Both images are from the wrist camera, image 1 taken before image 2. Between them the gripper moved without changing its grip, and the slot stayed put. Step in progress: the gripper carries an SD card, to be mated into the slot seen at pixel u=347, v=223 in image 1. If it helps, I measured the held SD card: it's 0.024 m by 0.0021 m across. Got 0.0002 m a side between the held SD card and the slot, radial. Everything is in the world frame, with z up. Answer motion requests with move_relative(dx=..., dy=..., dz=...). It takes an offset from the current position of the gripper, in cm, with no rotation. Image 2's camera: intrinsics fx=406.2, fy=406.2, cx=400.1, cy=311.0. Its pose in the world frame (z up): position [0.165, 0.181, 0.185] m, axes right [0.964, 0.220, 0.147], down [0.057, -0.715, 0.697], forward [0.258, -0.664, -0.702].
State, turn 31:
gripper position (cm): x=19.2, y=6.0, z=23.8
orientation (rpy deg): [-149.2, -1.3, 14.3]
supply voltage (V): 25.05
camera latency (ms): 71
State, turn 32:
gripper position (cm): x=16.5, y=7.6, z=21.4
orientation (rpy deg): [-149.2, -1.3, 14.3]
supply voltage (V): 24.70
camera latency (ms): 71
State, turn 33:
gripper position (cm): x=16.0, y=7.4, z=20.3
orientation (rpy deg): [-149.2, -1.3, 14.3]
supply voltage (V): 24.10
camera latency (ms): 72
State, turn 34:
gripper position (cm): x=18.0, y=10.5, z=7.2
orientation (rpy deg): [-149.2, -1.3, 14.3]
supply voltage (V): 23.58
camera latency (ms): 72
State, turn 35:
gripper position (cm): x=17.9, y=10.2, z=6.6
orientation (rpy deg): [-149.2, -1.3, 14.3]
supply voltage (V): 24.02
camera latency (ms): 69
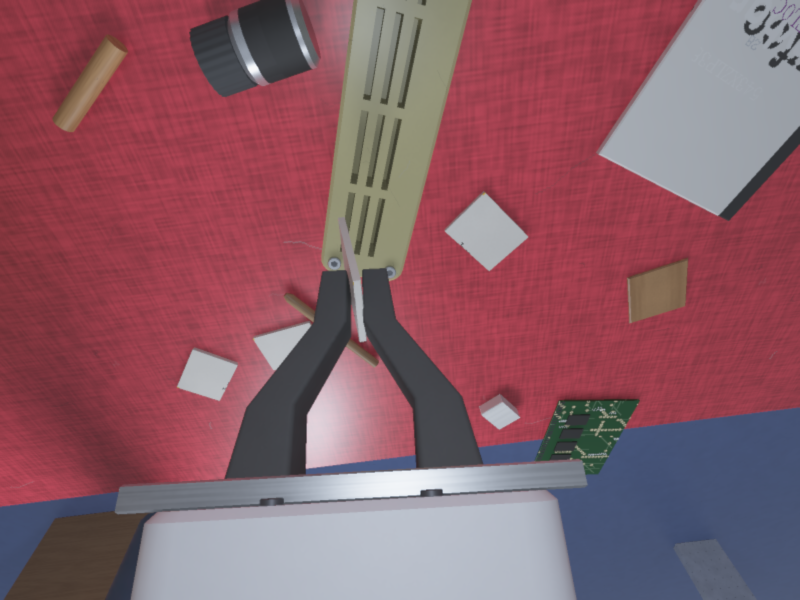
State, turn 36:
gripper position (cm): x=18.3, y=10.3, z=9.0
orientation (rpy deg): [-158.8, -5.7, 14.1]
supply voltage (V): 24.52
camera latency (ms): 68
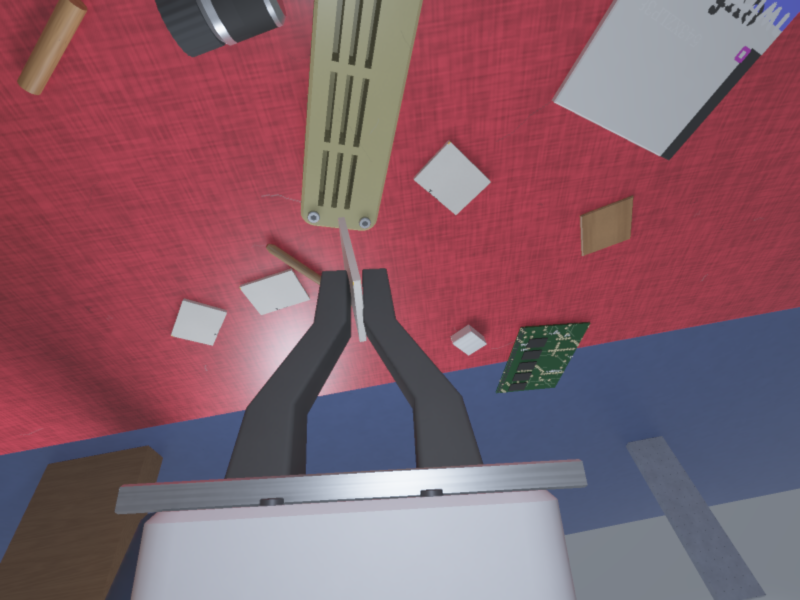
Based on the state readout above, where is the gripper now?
x=18.3, y=10.3, z=9.0

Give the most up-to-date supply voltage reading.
24.52 V

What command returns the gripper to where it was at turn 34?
move_relative(dx=-0.3, dy=0.2, dz=-1.8)

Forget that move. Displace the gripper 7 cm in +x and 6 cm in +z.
move_relative(dx=7.0, dy=0.0, dz=6.0)
